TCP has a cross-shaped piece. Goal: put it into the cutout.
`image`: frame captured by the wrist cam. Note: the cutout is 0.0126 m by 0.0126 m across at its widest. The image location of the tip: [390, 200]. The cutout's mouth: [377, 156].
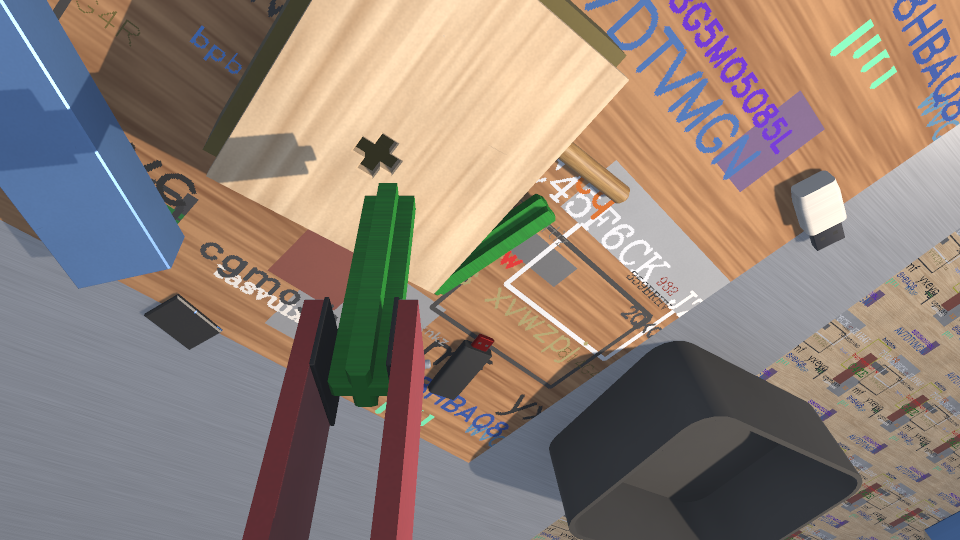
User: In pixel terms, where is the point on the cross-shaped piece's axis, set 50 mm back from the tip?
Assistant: [365, 366]
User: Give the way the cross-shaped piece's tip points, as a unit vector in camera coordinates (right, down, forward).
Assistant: [0.00, -0.72, 0.69]
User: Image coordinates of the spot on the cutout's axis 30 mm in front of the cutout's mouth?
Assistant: [376, 214]
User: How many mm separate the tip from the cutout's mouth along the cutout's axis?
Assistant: 23 mm
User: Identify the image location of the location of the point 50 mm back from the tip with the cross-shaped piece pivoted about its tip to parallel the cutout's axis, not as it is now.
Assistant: [394, 340]
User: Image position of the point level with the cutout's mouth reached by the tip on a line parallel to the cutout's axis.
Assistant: [389, 156]
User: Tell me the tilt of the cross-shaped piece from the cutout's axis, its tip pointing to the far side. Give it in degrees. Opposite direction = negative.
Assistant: -9
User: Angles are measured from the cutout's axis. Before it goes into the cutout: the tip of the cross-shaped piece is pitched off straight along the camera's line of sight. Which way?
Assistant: Toward the lens
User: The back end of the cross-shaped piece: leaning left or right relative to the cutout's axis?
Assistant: Left
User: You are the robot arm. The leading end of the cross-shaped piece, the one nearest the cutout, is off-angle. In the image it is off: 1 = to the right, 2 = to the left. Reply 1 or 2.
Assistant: 1
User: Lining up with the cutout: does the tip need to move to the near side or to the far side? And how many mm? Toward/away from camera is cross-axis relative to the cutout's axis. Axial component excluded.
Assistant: 0 mm
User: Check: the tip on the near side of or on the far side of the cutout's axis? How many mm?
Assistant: 0 mm
